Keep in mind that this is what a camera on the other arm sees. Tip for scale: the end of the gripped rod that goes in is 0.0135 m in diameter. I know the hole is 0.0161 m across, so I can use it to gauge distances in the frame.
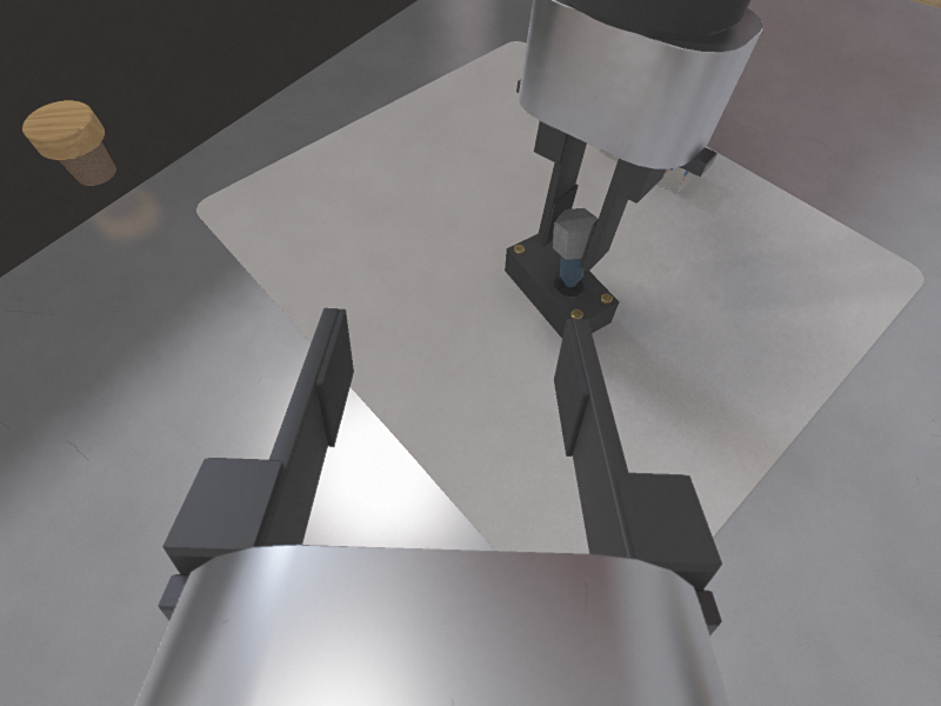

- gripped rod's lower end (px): (570, 283)
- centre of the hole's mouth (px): (570, 284)
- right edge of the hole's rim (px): (583, 287)
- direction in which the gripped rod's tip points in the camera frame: [0.08, 0.62, 0.78]
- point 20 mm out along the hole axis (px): (576, 261)
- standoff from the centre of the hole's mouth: 0.6 mm
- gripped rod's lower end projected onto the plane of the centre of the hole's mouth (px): (570, 284)
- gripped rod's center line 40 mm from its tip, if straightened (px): (583, 235)
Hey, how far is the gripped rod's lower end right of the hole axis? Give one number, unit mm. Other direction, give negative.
0.1
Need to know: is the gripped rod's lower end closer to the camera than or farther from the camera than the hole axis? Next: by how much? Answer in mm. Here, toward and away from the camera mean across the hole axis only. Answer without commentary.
0.0 mm
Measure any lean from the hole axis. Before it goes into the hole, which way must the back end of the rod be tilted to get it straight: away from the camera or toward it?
The back end must be tilted 5.2° toward the camera.
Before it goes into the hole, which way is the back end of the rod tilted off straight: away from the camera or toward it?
The back end is tilted 5.2° away from the camera.
